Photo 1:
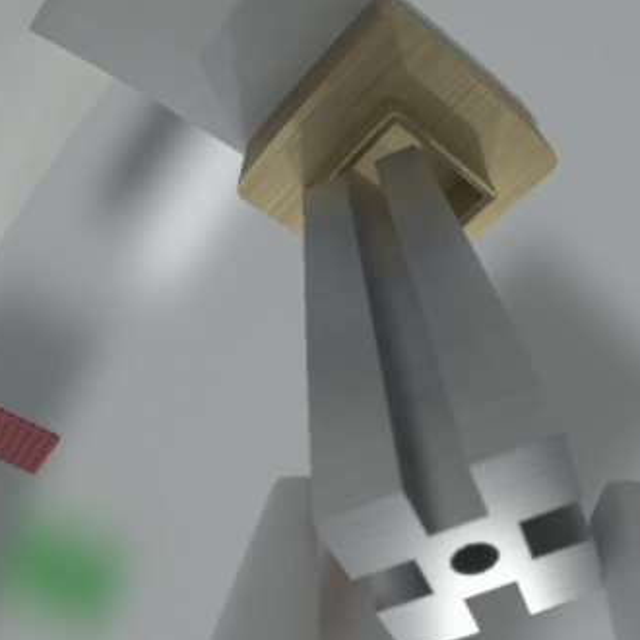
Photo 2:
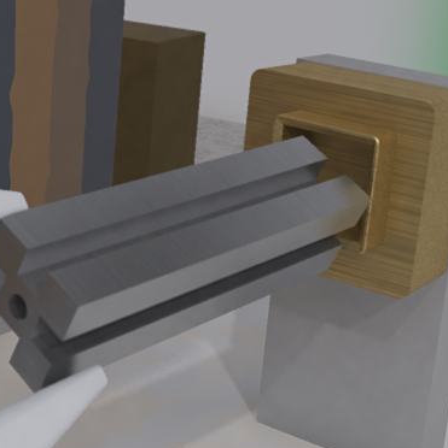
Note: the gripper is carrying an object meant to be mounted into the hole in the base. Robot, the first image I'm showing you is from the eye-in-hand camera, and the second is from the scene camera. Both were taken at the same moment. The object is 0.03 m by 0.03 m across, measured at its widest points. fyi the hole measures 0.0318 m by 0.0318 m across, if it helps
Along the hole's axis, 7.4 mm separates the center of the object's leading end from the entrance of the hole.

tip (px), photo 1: (382, 217)
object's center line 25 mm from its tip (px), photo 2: (264, 220)
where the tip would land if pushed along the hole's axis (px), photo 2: (326, 198)
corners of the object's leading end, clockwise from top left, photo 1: (302, 191), (414, 143), (456, 243), (351, 286)

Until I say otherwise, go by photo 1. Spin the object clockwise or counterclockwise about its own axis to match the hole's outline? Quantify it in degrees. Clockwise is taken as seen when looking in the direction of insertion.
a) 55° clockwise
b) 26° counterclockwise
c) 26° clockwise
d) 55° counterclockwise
b
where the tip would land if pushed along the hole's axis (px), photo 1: (380, 204)
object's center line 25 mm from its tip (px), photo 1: (393, 255)
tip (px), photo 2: (315, 203)
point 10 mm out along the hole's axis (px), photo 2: (301, 189)

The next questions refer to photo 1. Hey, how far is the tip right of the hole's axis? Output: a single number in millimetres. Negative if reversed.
-5

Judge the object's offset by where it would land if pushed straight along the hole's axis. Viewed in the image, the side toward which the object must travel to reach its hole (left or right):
Right
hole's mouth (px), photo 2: (317, 184)

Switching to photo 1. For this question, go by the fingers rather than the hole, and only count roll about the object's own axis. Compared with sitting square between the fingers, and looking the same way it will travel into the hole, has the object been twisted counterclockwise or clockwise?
counterclockwise

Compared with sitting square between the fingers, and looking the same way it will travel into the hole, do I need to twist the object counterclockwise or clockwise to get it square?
clockwise

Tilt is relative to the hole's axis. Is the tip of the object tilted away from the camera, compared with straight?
Yes
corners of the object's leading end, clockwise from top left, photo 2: (302, 135), (372, 198), (327, 269), (262, 207)
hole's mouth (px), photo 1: (400, 203)

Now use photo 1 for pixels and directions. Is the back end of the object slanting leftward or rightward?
It slants rightward.
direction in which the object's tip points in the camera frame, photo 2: [0.63, -0.19, 0.76]
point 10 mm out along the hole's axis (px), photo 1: (404, 220)

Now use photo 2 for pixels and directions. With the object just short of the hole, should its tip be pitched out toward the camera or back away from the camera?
Back away from the camera

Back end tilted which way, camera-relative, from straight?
Away from the camera.
